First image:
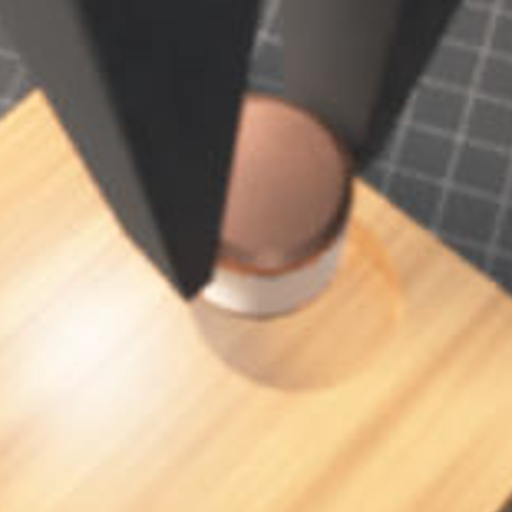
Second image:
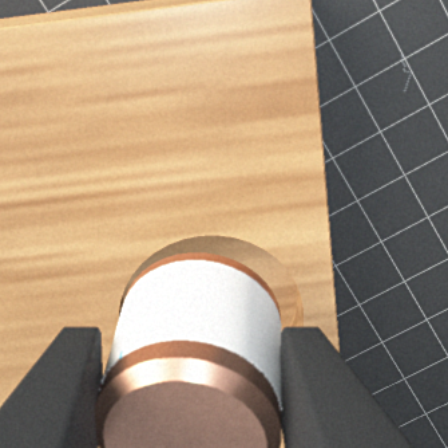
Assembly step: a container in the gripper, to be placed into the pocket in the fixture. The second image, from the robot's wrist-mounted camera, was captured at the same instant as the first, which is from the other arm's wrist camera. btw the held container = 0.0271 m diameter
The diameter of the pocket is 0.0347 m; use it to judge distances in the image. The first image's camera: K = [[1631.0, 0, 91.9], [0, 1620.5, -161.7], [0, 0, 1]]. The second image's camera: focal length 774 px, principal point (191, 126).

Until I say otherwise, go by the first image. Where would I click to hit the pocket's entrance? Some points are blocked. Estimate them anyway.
(293, 290)
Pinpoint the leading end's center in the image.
(257, 239)
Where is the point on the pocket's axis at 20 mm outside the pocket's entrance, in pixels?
(298, 230)
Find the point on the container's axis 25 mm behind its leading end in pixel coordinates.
(262, 184)
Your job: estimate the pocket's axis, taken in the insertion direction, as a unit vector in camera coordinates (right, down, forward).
[0.06, 0.67, 0.74]
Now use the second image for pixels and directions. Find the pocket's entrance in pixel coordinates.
(211, 319)
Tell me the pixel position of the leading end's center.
(202, 311)
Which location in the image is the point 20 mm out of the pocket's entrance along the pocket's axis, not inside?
(214, 386)
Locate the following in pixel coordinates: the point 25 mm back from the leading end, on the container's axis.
(187, 421)
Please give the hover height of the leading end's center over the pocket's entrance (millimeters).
8.9 mm
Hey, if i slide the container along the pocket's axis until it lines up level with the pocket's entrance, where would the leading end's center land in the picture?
(202, 285)
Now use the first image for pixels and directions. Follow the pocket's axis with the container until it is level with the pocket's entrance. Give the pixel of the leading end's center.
(256, 265)
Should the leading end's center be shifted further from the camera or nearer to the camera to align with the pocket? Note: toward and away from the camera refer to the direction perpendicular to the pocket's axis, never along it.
Nearer
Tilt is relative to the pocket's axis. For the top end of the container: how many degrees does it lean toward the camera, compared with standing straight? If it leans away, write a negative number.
+10°
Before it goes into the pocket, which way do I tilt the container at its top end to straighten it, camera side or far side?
Far side
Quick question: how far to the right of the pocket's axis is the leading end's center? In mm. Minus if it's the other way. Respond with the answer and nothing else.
-6.2
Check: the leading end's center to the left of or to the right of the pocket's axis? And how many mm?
Left, 6.2 mm
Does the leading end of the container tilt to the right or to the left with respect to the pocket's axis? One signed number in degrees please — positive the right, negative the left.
-1
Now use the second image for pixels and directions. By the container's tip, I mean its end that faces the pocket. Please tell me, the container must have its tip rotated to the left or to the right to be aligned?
To the left.
